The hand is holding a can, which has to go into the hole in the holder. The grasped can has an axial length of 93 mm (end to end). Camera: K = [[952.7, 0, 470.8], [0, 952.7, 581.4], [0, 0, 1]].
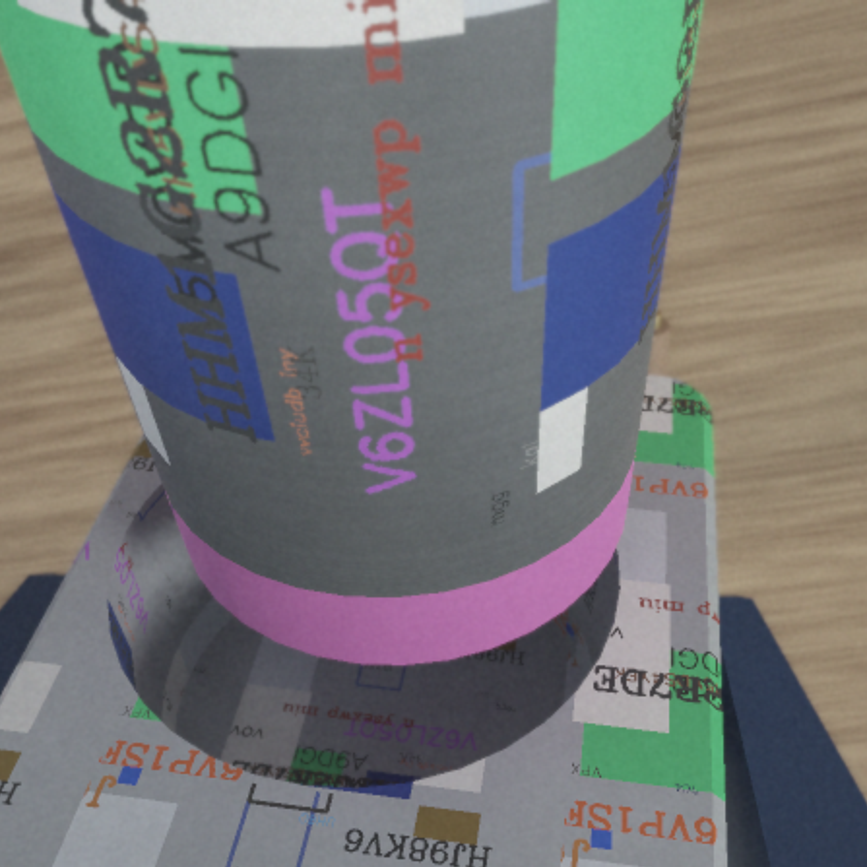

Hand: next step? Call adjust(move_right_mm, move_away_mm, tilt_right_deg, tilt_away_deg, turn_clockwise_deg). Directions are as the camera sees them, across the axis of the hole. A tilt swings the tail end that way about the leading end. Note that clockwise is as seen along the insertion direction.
adjust(-5.9, -7.6, 2, 0, 0)
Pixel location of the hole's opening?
[367, 559]
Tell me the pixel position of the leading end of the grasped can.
[406, 494]
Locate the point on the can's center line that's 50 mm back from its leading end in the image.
[367, 109]
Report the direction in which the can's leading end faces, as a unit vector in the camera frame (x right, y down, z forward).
[0.02, 0.64, 0.77]
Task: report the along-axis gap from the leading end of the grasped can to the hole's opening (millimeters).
4 mm
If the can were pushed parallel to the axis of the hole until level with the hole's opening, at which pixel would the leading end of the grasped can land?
[408, 514]
